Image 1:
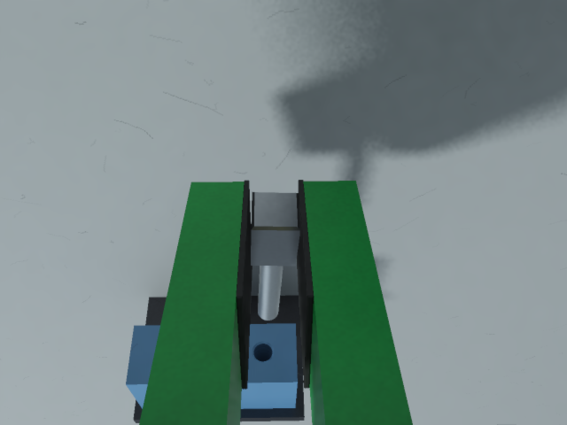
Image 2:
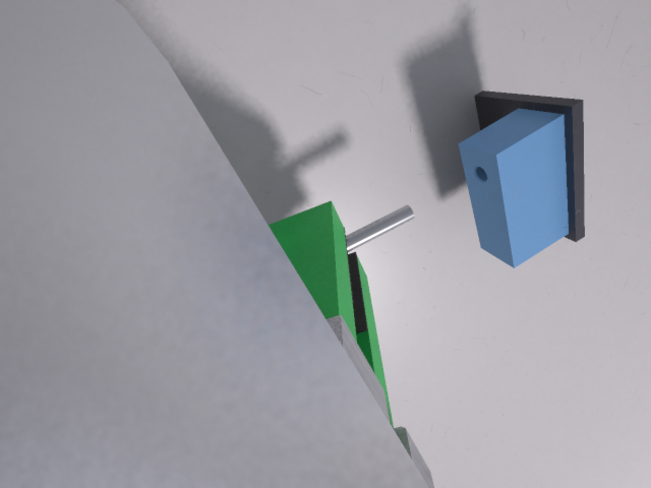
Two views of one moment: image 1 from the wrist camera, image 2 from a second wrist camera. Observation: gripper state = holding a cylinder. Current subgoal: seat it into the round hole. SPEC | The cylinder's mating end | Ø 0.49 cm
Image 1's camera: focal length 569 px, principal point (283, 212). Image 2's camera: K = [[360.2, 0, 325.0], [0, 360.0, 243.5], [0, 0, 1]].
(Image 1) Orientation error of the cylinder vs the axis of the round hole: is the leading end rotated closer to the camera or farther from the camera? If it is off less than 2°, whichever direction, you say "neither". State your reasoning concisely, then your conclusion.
If it were straight, the cylinder would be seen about 25° from end-on
It's seen about 28° from end-on
Its back end leans 28 - 25 = 3° farther from the camera, so its leading end points closer to the camera
Answer: closer
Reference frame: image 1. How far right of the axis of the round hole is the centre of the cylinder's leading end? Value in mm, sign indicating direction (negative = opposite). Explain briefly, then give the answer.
Leading end at (268, 311), round hole at (262, 351)
Gap along the axis ≈ 26.6 mm
Pushed straight in, it lands at (269, 351)
Its miss has a component of 6.4 px right
Scale that way ≈ 3.63 px/mm
Offset = 6.4 / 3.63 = 1.8 mm
Answer: 1.8
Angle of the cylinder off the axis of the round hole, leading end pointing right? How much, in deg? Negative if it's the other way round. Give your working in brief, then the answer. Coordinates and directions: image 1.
Leading end at (268, 311)
30 mm back along its center line: (273, 239)
If it were straight, that would be at (265, 245)
The difference has a component of 8.0 px right
At about 5.13 px/mm, that's 8.0 / 5.13 = 1.6 mm
Its back end leans asin(1.6 / 30) = 3° that way, so its leading end points left
Answer: -3
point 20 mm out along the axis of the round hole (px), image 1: (261, 322)
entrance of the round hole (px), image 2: (480, 174)
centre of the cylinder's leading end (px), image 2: (410, 211)
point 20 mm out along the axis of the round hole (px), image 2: (428, 205)
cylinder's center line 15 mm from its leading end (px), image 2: (367, 233)
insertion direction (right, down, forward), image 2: [0.86, -0.51, 0.09]
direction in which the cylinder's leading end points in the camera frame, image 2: [0.89, -0.45, 0.07]
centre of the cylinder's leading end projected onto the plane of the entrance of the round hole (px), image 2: (479, 169)
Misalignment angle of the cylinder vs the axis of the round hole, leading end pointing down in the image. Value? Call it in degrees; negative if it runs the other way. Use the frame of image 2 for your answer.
4
